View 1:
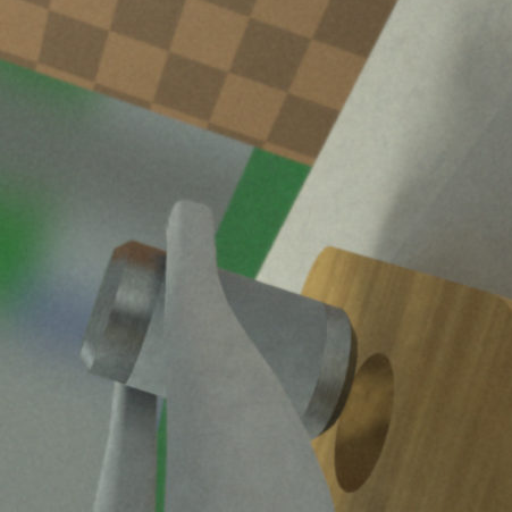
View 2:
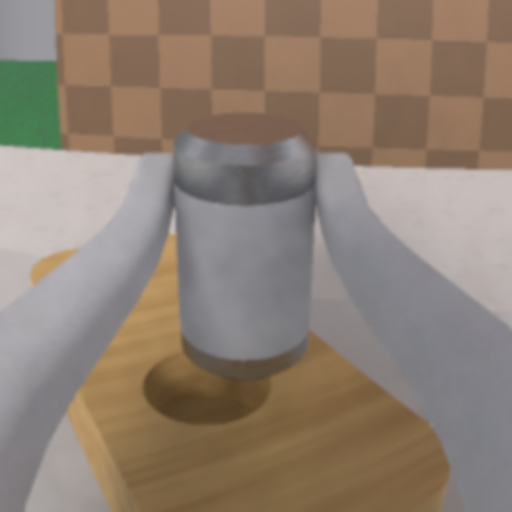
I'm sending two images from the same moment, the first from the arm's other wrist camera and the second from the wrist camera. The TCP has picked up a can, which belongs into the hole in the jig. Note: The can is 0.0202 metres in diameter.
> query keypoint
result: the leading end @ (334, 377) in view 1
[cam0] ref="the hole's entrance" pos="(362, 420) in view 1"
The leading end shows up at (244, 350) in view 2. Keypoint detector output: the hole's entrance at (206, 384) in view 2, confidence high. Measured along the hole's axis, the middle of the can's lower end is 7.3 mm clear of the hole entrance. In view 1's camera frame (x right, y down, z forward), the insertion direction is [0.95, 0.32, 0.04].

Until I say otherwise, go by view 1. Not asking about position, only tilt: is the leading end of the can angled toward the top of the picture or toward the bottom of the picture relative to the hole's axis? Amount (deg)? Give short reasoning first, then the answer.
Leading end at (334, 377)
30 mm back along its center line: (144, 316)
If it were straight, that would be at (145, 314)
The difference has a component of 2.4 px toward the bottom of the picture
At about 6.86 px/mm, that's 2.4 / 6.86 = 0.3 mm
Its tail end leans asin(0.3 / 30) = 1° that way, so its leading end points toward the top of the picture
Answer: 1° up

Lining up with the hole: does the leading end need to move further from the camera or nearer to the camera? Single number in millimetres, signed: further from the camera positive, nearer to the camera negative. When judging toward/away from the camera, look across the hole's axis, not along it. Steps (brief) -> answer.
View 1: leading end at (334, 377), hole at (362, 420)
View 2: leading end at (244, 350), hole at (206, 384)
Let g be the gap along the axis, d the offset away from view 1's camera, and s the offset downward in view 1
s ≈ -4.8 mm
In view 1 it looks 5.5 mm out along the axis: 0.94 g + 0.34 d + 0.01 s = 5.5
In view 2 it looks 6.3 mm across the axis (right is positive): -0.55 d - 0.83 s = 6.3
Solving: g = 7.4 mm, d = -4.2 mm
Answer: 4.2

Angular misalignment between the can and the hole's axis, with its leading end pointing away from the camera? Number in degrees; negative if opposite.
1
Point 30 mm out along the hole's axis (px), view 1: (178, 359)
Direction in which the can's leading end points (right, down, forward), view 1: [0.95, 0.32, 0.07]
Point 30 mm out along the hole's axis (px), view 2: (201, 221)
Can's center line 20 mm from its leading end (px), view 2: (245, 240)
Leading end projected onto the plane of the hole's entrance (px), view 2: (244, 385)
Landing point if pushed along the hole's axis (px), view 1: (380, 392)

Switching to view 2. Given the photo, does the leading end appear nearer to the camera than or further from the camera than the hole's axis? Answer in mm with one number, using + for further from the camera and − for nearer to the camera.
-0.5
